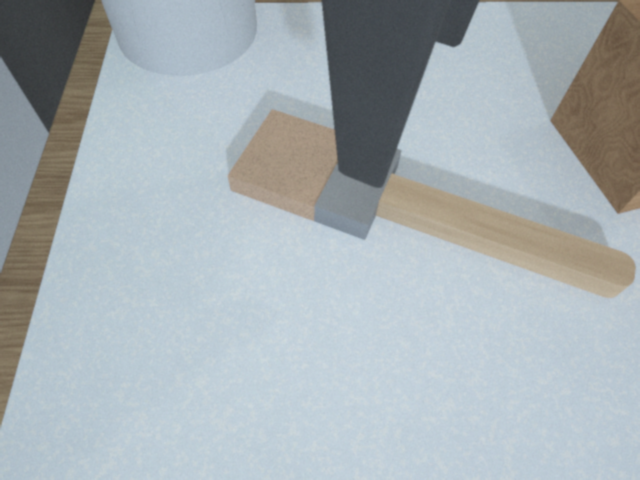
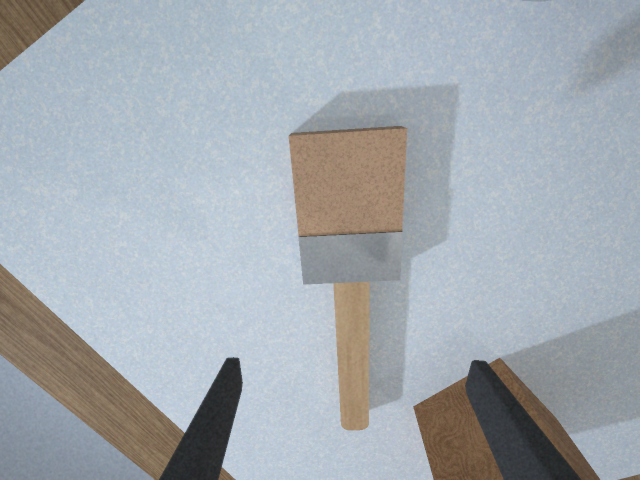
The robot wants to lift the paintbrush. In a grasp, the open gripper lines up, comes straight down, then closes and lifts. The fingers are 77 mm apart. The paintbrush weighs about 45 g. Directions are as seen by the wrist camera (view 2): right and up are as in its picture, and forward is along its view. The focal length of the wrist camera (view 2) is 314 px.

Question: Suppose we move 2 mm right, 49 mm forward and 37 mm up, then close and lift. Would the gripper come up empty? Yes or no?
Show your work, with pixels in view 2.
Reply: Open fingertips: (269, 254) and (424, 255)
Their height above the table: 8 mm
Way in: clear.
The fingers overlap it by 5 mm from their tips.
Width at the pads: 48 mm
Once gripped, the pads press on it head-on.
Weight: about 45 g
Center of mass: (350, 277), 13 mm horizontally from the middle of where it's gripped
The pads can hold that.
Answer: No

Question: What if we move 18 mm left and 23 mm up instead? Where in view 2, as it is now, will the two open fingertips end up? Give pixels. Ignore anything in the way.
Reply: (187, 304) and (413, 306)

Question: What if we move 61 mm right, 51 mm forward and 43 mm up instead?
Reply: (388, 243) and (542, 244)
